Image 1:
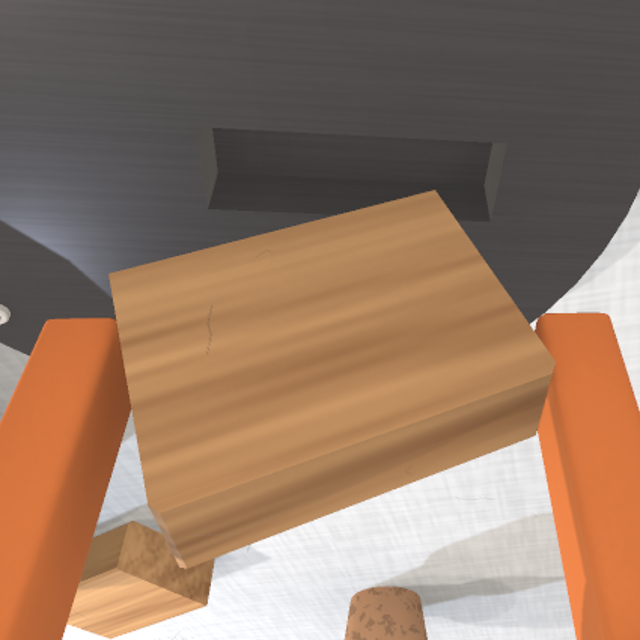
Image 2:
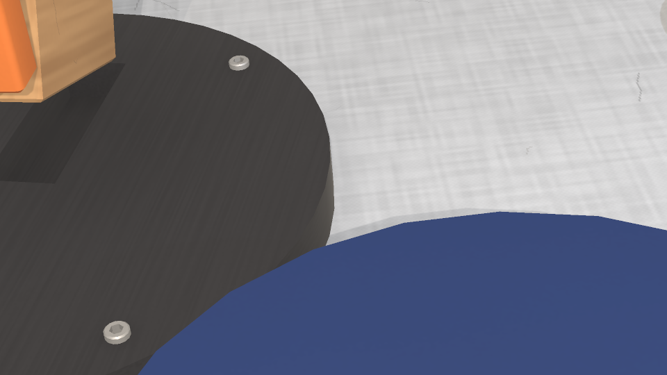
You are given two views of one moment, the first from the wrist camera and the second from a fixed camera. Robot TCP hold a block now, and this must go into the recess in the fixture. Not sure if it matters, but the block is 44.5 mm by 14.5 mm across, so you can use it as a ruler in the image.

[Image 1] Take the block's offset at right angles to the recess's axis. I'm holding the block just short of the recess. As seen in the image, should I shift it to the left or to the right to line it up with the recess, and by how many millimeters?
To the right, 8.4 mm

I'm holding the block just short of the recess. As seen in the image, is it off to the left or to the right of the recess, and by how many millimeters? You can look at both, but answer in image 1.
To the left, 8.4 mm

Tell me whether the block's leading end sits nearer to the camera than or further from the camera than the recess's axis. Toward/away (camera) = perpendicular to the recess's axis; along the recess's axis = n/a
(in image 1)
further

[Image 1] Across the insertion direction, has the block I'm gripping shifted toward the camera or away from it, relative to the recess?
It has shifted away from the camera.

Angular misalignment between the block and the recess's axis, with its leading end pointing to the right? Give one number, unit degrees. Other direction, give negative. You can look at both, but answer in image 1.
-21

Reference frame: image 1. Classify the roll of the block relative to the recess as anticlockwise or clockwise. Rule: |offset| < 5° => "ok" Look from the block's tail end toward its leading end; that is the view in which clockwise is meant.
ok
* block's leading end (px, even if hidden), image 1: (286, 263)
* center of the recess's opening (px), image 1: (352, 177)
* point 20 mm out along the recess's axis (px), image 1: (348, 268)
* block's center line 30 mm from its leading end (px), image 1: (360, 438)
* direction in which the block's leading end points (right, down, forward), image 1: [-0.38, -0.65, 0.65]
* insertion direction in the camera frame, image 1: [-0.02, -0.69, 0.72]
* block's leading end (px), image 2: (47, 79)
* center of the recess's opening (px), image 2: (58, 118)
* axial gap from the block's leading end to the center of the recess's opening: 15.2 mm
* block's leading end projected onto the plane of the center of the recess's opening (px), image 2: (63, 142)
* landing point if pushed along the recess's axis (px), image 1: (295, 196)
